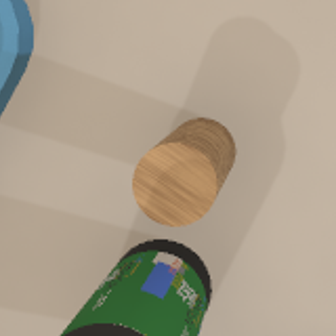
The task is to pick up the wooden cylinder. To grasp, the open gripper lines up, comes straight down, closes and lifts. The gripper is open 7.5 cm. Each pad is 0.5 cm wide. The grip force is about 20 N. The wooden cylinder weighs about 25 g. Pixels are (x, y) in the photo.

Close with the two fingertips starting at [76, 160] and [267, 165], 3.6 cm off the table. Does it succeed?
Yes.
